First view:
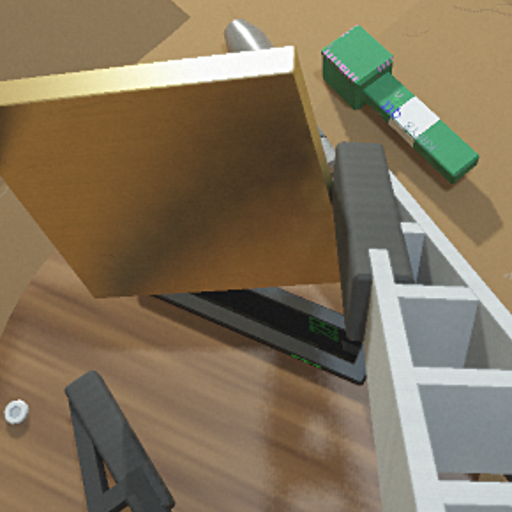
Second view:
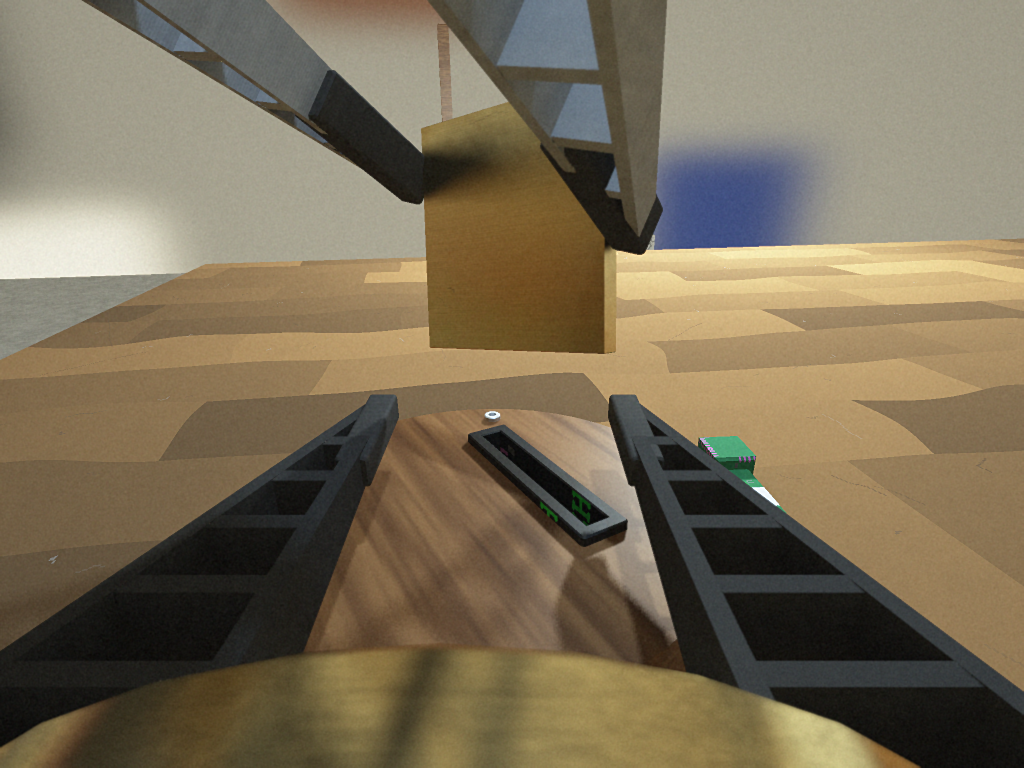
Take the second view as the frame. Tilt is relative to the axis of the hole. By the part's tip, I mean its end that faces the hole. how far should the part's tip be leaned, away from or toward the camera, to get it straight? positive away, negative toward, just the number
+14°

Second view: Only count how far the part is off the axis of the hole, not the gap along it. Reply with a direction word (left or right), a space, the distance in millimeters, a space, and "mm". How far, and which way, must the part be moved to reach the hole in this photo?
right 5.5 mm

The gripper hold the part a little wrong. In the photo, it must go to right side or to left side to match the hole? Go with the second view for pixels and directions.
Right side

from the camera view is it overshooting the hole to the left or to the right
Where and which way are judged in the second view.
to the left

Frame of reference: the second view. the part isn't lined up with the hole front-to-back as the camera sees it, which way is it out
forward, toward the camera

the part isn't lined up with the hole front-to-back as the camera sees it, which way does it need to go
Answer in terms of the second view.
back, away from the camera

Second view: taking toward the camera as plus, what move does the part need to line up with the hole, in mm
-3.0 mm
